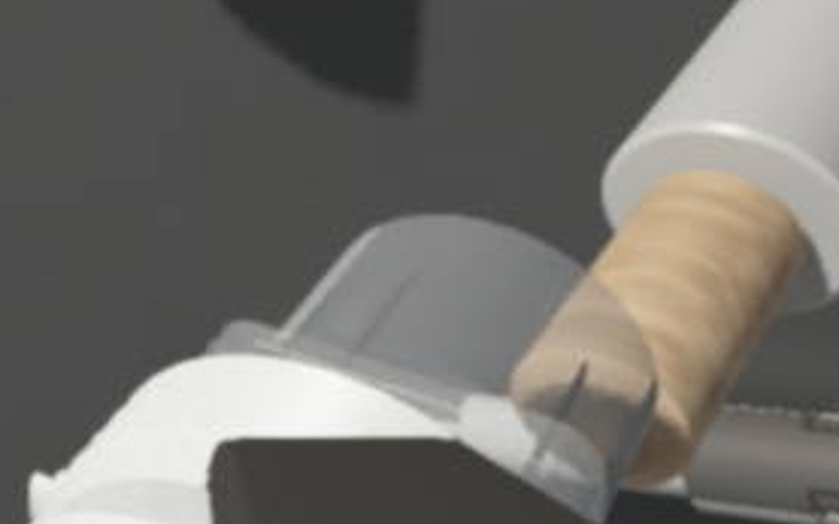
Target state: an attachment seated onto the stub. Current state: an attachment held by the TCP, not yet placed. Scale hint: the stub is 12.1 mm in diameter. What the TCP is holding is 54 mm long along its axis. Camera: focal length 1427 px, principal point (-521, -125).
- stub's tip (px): (589, 430)
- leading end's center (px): (484, 340)
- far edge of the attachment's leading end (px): (426, 427)
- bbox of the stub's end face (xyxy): [530, 383, 652, 477]
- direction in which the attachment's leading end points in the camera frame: [0.75, -0.31, 0.59]
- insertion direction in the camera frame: [0.77, -0.30, 0.56]
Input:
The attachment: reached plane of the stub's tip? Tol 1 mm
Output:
no
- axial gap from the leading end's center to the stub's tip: 12.4 mm
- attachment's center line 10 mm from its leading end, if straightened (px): (431, 408)
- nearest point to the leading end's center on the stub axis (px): (534, 514)
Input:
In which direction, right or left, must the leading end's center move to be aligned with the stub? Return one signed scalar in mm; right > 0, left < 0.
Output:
8.3
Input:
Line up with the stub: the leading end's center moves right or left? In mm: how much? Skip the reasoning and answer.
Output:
right, 8.3 mm
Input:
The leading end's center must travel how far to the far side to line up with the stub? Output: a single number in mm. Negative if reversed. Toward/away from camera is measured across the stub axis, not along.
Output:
11.7
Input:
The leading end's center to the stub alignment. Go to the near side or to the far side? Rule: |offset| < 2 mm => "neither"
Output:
far side
